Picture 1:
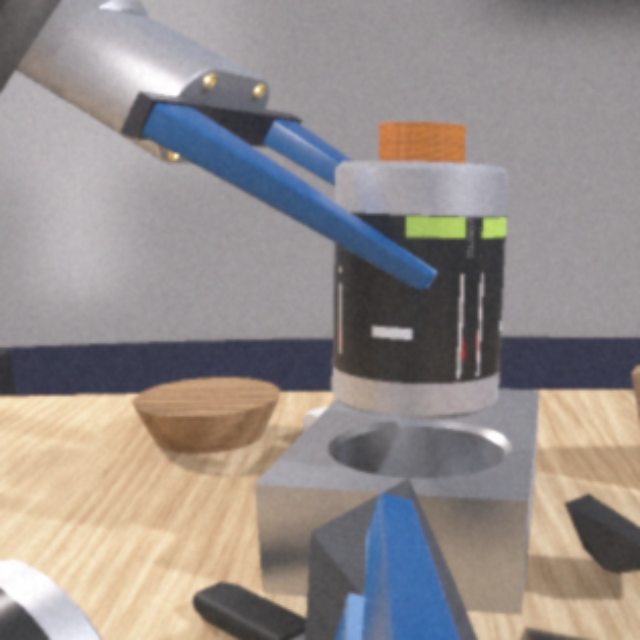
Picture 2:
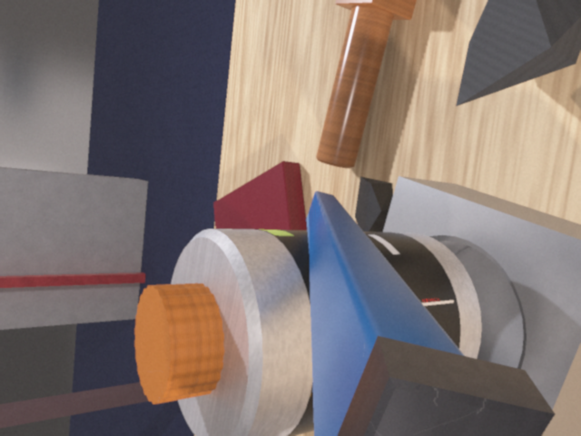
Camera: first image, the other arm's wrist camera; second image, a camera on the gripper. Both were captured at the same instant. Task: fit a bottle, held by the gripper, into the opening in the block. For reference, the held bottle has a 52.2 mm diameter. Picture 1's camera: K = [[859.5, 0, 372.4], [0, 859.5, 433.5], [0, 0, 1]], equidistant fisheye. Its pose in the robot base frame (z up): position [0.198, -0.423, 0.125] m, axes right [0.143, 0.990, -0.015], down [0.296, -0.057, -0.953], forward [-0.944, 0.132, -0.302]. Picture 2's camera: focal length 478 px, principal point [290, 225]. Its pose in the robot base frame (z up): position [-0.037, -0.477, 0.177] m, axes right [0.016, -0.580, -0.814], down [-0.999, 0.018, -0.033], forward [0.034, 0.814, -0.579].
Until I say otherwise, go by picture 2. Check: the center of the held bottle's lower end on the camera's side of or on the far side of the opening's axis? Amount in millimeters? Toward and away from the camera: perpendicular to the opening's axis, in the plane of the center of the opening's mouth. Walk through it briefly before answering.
Picture 2: leading end at [414, 313], opening at [441, 321]
Picture 1: leading end at [414, 399], opening at [419, 446]
Let g be the gap along the axis, d the offset away from picture 2's camera, and s the offset downward in picture 2
s ≈ -3.8 mm
In picture 2 it looks 7.8 mm out along the axis: 0.61 g + 0.79 d + 0.01 s = 7.8
In picture 1 it looks 14.9 mm out along the axis: 0.95 g + 0.13 d + 0.29 s = 14.9
Solving: g = 17.3 mm, d = -3.4 mm
So: 3.4 mm to the camera's side
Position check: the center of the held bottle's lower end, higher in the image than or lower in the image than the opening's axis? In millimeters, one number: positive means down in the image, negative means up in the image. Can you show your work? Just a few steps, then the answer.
Leading end at [414, 313], opening at [441, 321]
Gap along the axis ≈ 17.3 mm
Pushed straight in, it lands at [447, 309]
Its miss has a component of 11.2 px up in the image
Scale that way ≈ 2.96 px/mm
Offset = 11.2 / 2.96 = 3.8 mm
So: -3.8
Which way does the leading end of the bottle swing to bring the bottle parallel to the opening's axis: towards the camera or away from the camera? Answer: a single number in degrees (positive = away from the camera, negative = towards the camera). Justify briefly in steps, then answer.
If it were straight, the bottle would be seen about 41° from end-on
It's seen about 43° from end-on
Its rear end leans 43 - 41 = 2° away from the camera, so its leading end points towards the camera
So: 2
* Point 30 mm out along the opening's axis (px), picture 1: [419, 356]
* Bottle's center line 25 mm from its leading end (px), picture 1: [417, 321]
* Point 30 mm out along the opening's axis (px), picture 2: [380, 329]
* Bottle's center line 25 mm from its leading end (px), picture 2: [355, 320]
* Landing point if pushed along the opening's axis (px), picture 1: [414, 450]
